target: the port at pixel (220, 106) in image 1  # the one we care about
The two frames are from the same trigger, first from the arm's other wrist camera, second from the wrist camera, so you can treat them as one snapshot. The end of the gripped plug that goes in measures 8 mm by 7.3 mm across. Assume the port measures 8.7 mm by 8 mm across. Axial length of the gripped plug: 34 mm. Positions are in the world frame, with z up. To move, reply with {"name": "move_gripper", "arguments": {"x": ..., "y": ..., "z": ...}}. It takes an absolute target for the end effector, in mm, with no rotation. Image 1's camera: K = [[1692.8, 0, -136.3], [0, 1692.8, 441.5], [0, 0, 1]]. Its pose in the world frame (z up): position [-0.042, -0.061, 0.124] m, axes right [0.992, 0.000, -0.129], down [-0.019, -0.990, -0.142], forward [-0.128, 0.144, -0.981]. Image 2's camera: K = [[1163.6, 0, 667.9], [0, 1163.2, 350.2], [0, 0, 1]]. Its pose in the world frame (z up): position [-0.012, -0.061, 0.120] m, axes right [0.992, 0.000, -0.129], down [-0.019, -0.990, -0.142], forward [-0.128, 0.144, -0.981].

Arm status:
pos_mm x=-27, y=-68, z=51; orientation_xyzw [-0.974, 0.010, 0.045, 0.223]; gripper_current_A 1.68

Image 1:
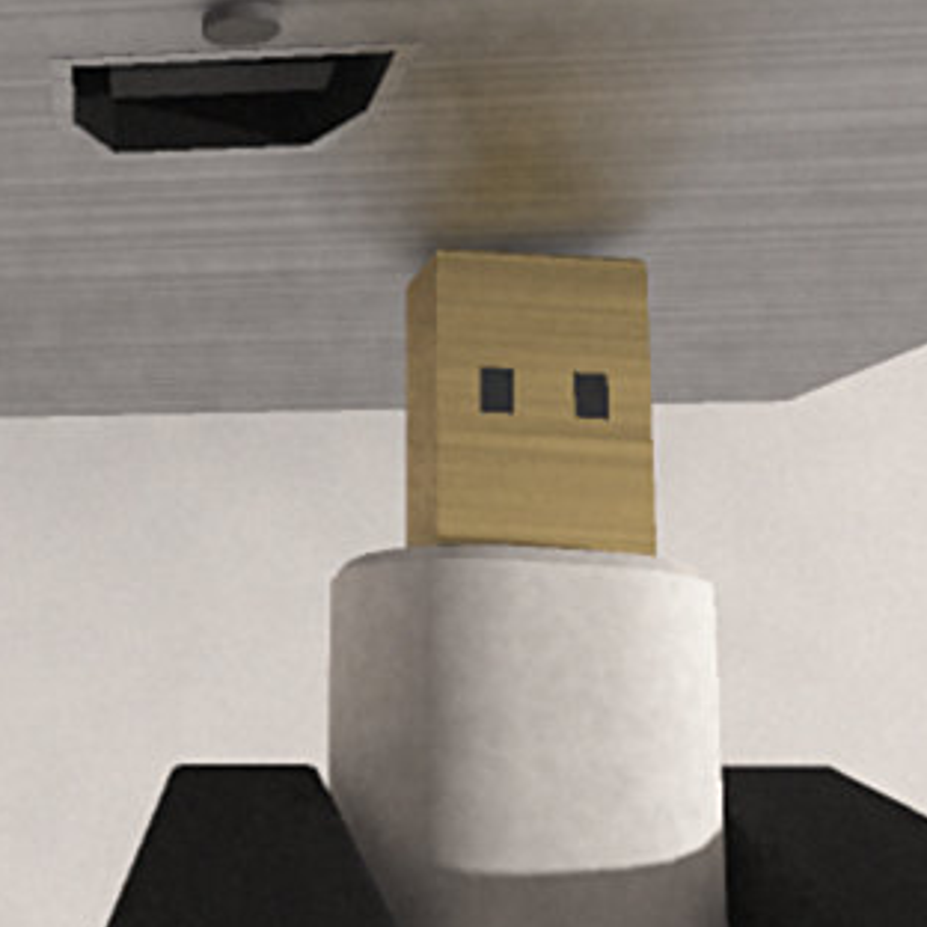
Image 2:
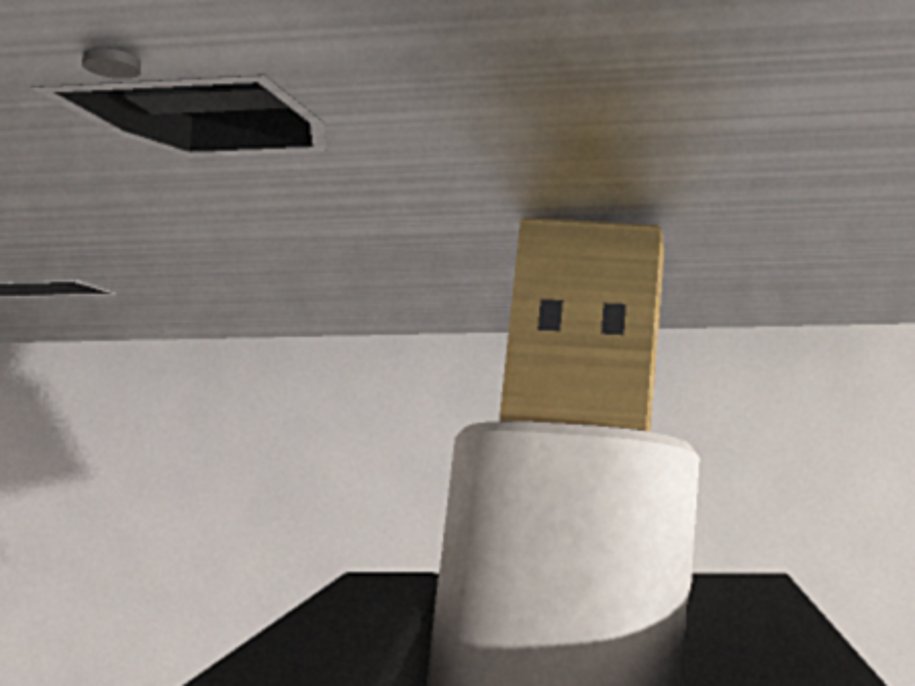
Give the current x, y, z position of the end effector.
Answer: x=-27, y=-68, z=51
